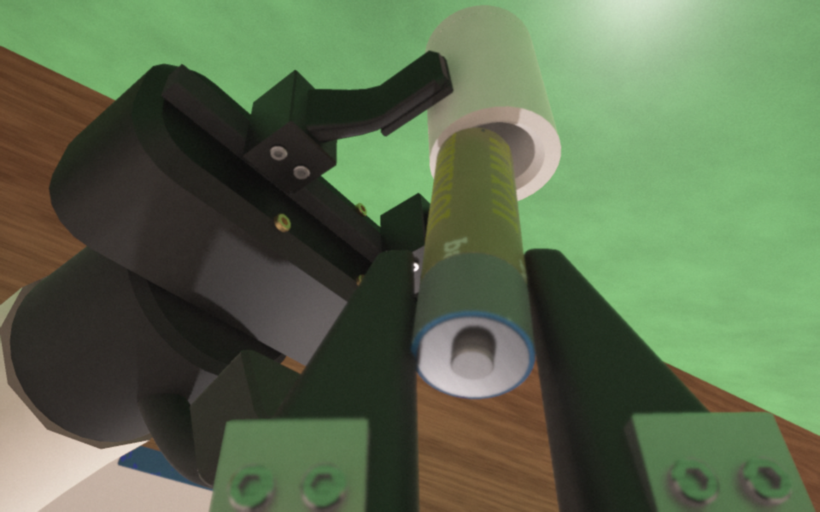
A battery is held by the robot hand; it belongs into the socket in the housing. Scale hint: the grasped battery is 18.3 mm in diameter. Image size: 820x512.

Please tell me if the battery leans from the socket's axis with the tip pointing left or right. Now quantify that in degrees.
Right, 3 degrees
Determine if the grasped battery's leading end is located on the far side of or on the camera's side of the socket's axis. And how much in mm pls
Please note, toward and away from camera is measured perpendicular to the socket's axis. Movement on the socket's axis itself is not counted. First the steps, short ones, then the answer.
Tip at (474, 162), socket at (494, 160)
Gap along the axis ≈ 3.2 mm
Pushed straight in, it lands at (473, 154)
Its miss has a component of 10.3 px towards the camera
Scale that way ≈ 3.09 px/mm
Offset = 10.3 / 3.09 = 3.3 mm
Answer: Camera's side, 3.3 mm
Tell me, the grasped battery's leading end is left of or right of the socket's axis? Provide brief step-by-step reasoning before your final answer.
Tip at (474, 162), socket at (494, 160)
Gap along the axis ≈ 3.2 mm
Pushed straight in, it lands at (473, 154)
Its miss has a component of 20.5 px left
Scale that way ≈ 4.12 px/mm
Offset = 20.5 / 4.12 = 5.0 mm
Answer: Left
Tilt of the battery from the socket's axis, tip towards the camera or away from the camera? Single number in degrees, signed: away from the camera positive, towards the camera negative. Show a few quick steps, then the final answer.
If it were straight, the battery would be seen about 42° from end-on
It's seen about 26° from end-on
Its tail end leans 42 - 26 = 16° towards the camera, so its tip points away from the camera
Answer: 16
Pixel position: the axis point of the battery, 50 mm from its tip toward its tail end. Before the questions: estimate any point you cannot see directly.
(472, 294)
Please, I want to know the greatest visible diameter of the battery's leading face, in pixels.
76 px
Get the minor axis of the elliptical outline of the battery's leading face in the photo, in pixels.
69 px
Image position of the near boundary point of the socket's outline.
(490, 128)
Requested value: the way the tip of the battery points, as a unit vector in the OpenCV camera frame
[0.10, -0.58, 0.81]
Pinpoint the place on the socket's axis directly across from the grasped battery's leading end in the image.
(496, 169)
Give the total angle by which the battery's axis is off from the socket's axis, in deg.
16 degrees
